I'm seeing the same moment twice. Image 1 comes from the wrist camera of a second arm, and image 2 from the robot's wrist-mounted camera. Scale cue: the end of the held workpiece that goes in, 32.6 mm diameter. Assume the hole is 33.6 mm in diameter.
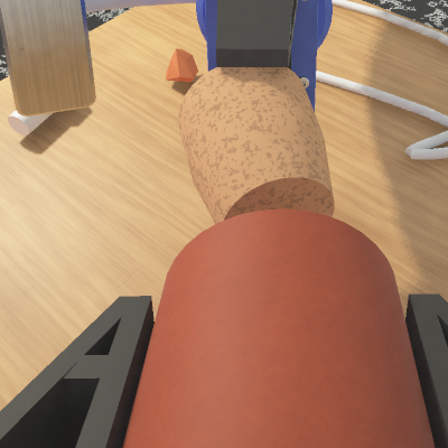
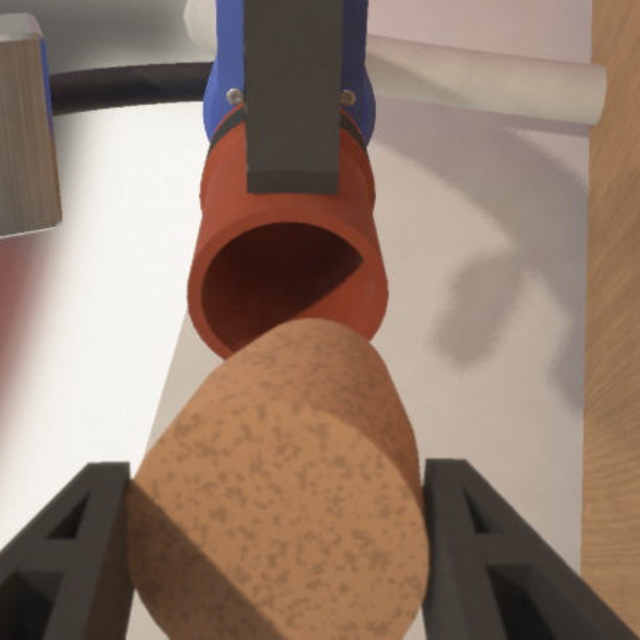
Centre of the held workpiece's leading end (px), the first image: (279, 219)
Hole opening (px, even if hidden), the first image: (281, 303)
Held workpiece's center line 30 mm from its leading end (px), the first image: (249, 128)
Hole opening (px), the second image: (288, 297)
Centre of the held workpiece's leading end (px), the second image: (315, 393)
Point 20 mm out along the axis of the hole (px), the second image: (288, 369)
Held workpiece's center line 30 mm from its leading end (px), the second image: (281, 512)
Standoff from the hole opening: 26.2 mm
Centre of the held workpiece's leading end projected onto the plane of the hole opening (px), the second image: (310, 295)
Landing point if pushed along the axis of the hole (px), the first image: (278, 322)
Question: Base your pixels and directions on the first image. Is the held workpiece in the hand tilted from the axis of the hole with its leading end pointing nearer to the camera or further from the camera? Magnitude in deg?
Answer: Further, 11 degrees
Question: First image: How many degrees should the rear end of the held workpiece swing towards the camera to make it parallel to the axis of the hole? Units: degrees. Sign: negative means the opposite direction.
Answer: -11
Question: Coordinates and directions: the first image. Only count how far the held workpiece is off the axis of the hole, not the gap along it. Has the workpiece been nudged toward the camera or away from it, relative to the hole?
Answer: Away from it
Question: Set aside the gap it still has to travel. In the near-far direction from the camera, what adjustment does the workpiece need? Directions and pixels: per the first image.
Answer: Move it nearer the camera.
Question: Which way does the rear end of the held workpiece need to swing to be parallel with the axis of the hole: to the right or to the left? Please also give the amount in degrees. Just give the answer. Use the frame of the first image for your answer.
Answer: Right, 15 degrees
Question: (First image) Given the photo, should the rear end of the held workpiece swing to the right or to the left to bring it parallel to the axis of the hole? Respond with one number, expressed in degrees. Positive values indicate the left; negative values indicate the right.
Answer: -15
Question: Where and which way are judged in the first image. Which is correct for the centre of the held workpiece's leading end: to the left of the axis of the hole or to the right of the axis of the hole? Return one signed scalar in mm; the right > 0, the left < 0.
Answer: -0.5
